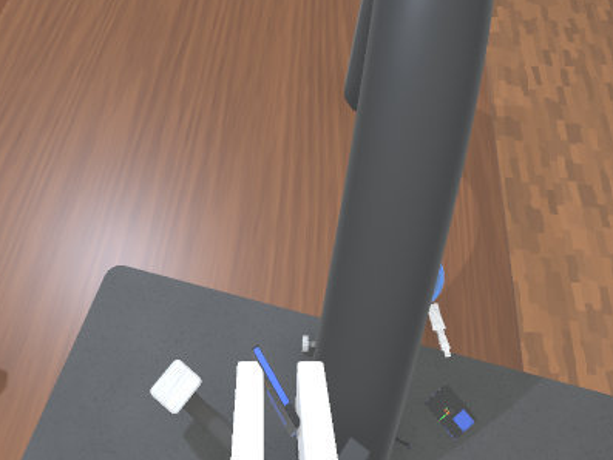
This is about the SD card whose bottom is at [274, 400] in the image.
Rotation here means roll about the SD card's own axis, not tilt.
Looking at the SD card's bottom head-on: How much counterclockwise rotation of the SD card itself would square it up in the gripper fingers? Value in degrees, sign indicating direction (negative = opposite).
30
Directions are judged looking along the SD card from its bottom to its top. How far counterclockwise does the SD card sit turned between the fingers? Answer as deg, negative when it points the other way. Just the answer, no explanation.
-30
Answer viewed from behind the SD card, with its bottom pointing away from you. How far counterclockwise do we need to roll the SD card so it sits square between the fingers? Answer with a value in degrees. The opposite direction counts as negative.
-30
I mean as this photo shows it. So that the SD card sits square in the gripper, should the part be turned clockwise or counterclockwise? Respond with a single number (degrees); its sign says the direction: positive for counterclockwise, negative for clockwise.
-30
